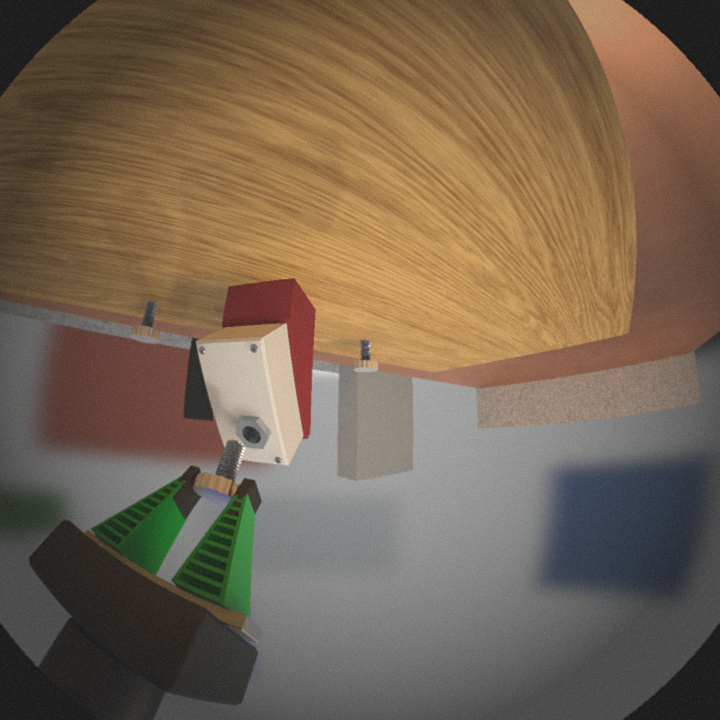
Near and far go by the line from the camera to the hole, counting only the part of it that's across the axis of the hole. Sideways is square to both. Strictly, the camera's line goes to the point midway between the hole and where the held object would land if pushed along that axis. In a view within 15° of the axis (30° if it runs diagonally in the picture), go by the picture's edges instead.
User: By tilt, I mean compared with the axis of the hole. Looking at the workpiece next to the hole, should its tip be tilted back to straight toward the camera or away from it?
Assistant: Its tip should be tilted back away from the camera.
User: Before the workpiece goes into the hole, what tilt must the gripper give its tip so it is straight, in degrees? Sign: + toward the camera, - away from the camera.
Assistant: -15°
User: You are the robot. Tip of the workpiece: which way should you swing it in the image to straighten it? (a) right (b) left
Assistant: a
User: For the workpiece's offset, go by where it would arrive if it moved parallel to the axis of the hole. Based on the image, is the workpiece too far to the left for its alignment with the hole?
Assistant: Yes
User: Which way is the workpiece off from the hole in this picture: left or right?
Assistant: left
